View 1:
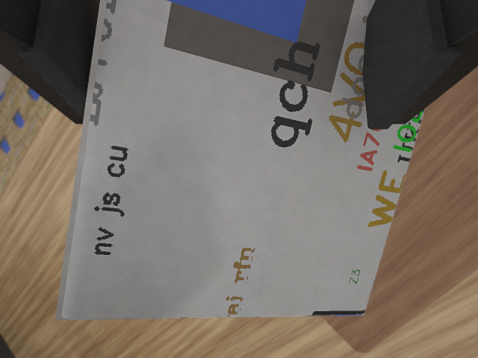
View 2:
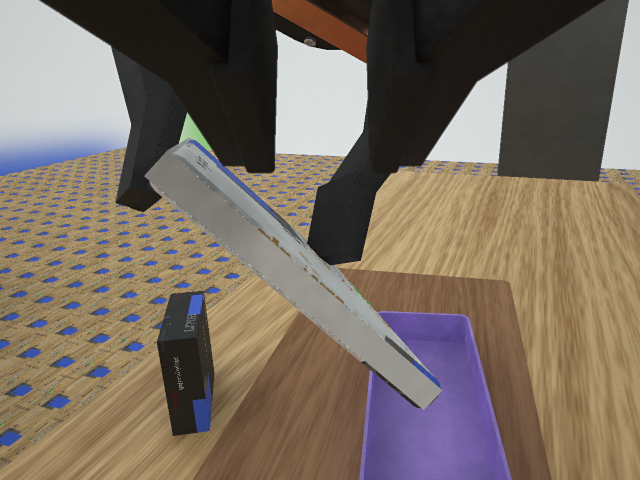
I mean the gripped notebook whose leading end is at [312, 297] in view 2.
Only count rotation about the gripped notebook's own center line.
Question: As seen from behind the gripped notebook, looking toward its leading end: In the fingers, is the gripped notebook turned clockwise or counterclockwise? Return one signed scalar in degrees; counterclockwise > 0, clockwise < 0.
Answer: 21.4
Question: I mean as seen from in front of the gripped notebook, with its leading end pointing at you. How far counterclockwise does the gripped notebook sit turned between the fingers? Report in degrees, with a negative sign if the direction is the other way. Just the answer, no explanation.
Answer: -21.4
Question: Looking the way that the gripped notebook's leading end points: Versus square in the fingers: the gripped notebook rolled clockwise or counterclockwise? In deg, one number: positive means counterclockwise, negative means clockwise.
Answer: 21.4
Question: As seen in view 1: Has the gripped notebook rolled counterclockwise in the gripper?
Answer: yes
